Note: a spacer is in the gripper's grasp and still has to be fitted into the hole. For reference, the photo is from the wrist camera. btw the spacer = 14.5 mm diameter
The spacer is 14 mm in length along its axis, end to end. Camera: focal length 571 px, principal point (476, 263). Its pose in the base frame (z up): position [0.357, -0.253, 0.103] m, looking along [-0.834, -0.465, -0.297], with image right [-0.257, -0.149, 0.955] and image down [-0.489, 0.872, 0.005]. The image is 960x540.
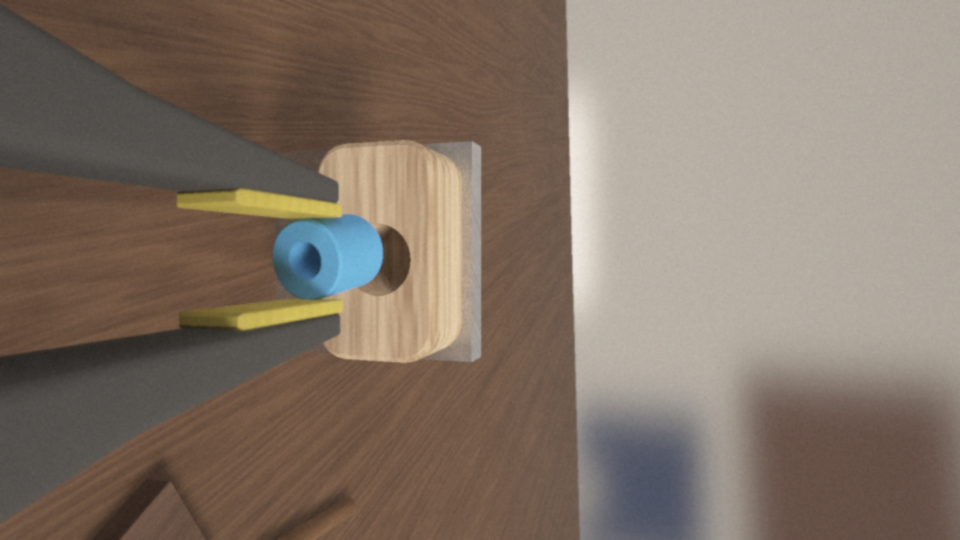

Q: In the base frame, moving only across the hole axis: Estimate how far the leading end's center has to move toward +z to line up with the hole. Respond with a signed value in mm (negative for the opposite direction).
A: -4
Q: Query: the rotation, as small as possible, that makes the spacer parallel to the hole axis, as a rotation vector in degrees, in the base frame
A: [1, -2, -7]
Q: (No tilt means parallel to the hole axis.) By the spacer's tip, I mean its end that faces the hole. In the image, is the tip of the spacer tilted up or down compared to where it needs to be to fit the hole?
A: up
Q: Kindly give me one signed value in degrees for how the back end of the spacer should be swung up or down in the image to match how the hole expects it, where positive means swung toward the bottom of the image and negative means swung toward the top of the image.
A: -7°
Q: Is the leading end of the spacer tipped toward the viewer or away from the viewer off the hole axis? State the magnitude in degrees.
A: 3 deg toward
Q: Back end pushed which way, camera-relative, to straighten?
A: Toward the camera.
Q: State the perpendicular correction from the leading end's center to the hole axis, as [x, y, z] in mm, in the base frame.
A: [-1.0, 1.7, -3.6]
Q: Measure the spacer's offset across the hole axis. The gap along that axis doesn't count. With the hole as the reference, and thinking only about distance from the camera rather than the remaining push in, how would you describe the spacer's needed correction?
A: Further from the camera
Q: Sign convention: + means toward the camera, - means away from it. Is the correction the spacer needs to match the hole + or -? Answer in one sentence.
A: The correction is -.
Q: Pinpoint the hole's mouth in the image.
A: (377, 259)
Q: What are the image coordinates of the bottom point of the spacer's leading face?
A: (352, 286)
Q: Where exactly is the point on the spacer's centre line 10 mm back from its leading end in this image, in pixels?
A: (320, 257)
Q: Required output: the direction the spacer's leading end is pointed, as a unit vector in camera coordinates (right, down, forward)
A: [0.34, -0.14, 0.93]
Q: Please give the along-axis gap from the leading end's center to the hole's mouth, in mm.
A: 19
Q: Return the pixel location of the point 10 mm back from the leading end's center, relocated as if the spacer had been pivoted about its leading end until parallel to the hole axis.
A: (321, 250)
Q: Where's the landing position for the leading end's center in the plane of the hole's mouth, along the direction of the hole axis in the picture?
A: (391, 251)
